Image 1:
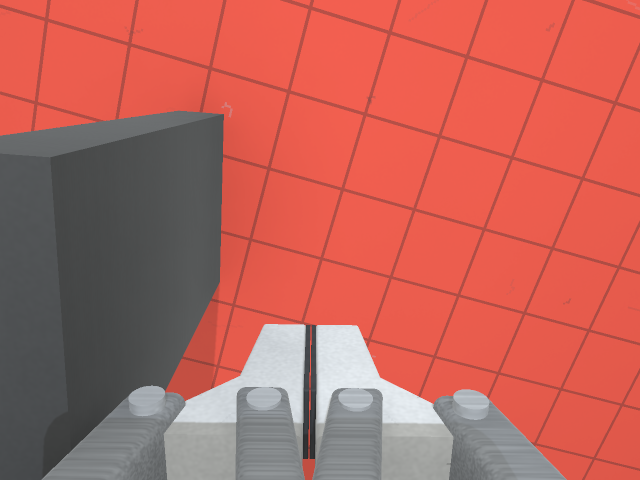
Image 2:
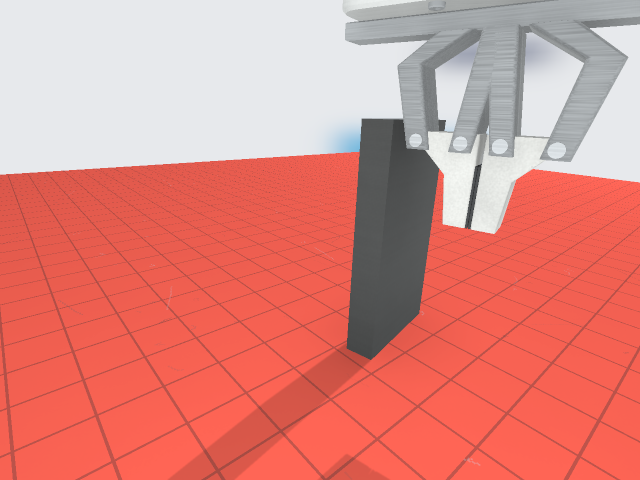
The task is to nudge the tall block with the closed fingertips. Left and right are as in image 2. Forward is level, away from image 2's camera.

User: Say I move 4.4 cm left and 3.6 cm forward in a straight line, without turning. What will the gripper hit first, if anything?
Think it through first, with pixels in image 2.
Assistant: Path of the gripper's tip: (471, 225) to (344, 198)
Height above the table: 6.5 cm to 6.5 cm
After 0.1 cm, a finger hits the tall block at (413, 120).
Answer: The tall block
